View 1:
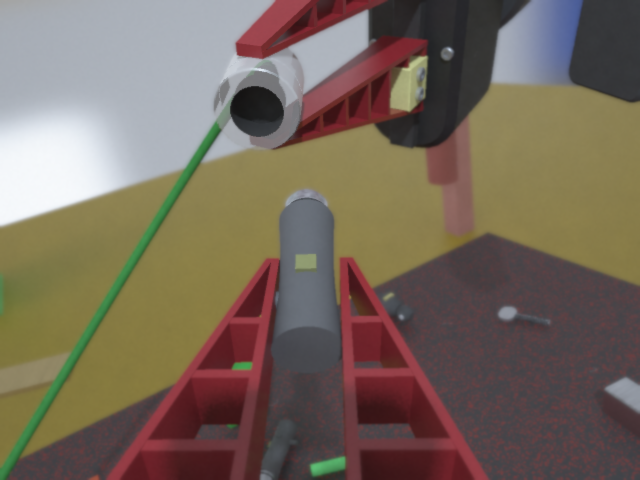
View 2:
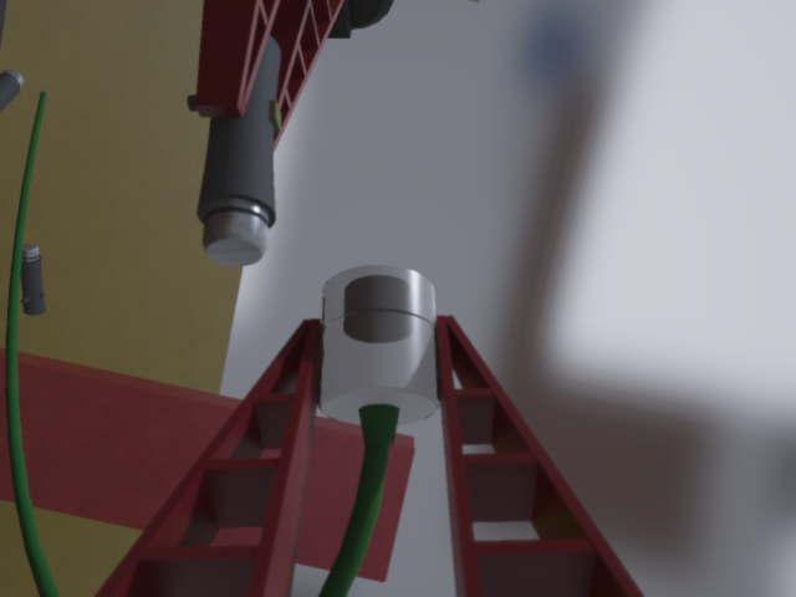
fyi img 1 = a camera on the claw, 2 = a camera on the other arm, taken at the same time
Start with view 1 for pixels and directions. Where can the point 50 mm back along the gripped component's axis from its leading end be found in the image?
(307, 349)
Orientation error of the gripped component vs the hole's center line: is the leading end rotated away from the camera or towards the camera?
towards
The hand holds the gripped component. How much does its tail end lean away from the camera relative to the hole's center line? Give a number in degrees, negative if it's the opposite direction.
2
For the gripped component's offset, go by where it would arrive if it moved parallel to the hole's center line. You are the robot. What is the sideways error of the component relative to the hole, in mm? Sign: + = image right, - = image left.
+16.4 mm
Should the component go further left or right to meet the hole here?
left
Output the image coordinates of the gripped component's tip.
(306, 204)
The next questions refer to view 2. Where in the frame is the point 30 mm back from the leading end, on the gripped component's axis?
(242, 125)
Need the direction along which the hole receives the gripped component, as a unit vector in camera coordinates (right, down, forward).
[0.02, 0.89, -0.46]
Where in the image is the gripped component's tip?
(234, 253)
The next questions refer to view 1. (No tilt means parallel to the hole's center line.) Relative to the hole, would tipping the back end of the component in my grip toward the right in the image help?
No
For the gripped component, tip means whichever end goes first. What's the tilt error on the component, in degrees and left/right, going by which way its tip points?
3° left
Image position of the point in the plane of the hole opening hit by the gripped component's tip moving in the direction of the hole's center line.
(306, 198)
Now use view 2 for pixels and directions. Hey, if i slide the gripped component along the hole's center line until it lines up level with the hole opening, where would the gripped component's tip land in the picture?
(232, 268)
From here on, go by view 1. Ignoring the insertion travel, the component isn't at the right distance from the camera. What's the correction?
Bring it closer to the camera.
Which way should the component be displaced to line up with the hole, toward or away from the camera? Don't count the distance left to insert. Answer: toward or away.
toward
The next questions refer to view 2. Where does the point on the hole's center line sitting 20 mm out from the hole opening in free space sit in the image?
(378, 208)
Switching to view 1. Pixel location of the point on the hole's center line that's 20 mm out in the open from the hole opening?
(246, 149)
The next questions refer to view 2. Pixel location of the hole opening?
(378, 291)
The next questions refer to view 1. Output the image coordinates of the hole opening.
(256, 112)
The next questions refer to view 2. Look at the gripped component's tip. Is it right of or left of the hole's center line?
left
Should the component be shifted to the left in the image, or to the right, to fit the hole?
It should be shifted to the right.
